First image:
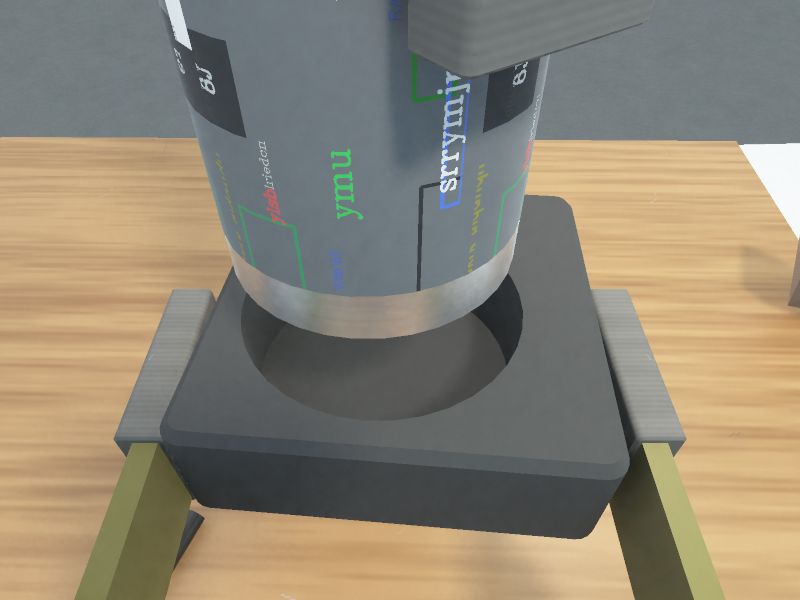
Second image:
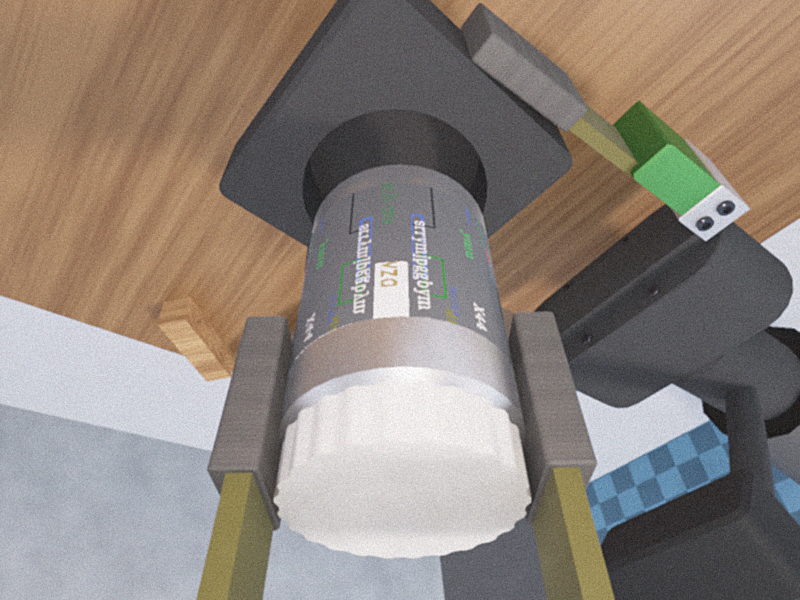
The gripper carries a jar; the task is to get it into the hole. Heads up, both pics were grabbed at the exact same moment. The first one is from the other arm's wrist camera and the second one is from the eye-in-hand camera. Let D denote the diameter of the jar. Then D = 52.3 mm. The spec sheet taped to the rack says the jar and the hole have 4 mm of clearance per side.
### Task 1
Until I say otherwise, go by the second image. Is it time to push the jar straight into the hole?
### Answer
Yes. It's lined up and straight, so slide it straight in.
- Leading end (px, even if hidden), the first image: x=374, y=243
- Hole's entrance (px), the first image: x=382, y=302
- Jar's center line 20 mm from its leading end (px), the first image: x=369, y=148
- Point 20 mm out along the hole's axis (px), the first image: x=380, y=227
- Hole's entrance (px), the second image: x=395, y=197
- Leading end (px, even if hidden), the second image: x=399, y=236
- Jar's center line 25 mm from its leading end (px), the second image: x=399, y=292
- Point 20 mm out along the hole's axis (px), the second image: x=395, y=234
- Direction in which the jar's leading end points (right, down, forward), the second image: [-0.01, -0.70, 0.72]
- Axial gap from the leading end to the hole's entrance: 18.0 mm
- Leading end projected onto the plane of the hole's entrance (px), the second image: x=398, y=203
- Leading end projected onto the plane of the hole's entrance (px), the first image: x=376, y=309
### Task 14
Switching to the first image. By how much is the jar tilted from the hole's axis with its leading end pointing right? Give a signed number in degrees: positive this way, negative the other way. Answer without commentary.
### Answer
0
